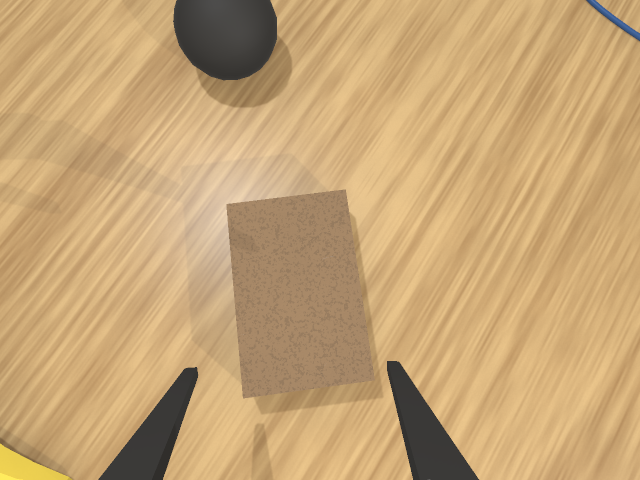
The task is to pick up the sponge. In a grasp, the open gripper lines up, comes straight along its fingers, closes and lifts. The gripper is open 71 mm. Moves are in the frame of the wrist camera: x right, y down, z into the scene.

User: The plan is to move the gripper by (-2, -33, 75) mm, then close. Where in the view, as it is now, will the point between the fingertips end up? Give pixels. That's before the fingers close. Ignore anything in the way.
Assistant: (297, 268)

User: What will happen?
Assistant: It's held firmly, and lifts cleanly.

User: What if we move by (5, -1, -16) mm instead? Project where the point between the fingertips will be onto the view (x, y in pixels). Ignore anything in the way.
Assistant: (303, 377)

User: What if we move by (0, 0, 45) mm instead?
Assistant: (298, 340)

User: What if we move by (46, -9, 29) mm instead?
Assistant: (399, 327)

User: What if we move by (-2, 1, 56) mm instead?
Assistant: (295, 339)

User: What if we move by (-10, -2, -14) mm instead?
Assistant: (260, 373)

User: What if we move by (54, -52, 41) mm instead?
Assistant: (414, 230)
